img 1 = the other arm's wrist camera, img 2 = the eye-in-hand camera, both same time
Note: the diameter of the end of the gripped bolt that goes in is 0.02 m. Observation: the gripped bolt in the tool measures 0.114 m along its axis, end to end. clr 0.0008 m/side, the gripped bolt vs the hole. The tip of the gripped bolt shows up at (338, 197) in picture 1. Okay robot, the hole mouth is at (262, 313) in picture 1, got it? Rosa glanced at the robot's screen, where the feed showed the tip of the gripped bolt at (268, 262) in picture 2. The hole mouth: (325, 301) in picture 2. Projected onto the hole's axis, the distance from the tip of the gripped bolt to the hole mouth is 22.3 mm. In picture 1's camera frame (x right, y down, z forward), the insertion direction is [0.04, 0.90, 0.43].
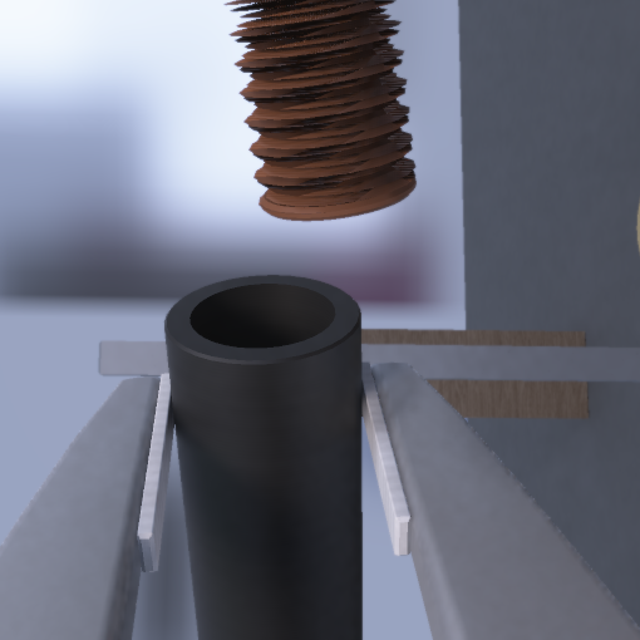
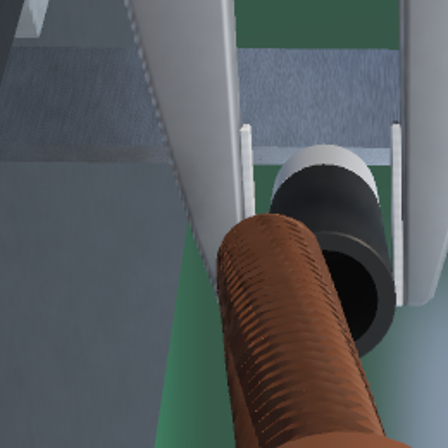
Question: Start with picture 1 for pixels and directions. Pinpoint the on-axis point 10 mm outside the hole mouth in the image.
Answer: (259, 250)
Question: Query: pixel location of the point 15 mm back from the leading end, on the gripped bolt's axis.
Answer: (321, 74)
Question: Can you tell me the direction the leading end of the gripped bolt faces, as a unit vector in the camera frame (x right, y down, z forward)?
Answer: [0.15, 0.92, 0.36]
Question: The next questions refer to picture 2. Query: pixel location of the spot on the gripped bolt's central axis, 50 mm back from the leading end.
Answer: (294, 372)
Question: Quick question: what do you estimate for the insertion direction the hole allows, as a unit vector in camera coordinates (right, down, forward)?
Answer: [-0.04, -0.38, 0.92]
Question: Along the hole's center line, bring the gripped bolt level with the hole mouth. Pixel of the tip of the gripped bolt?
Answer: (273, 233)
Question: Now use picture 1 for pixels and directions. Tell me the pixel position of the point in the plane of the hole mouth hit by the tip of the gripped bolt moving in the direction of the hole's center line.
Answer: (340, 357)
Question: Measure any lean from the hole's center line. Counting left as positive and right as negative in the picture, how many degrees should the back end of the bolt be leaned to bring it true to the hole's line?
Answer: -7°
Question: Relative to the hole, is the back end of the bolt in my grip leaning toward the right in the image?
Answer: No
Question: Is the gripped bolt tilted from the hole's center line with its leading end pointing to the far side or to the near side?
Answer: near side
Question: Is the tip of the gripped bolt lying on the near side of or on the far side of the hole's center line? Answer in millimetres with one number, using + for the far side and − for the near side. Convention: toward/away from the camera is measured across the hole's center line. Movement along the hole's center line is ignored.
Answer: -14.0
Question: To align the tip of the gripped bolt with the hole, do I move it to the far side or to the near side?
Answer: far side
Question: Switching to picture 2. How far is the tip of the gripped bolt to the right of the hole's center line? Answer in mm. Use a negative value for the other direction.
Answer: -11.5
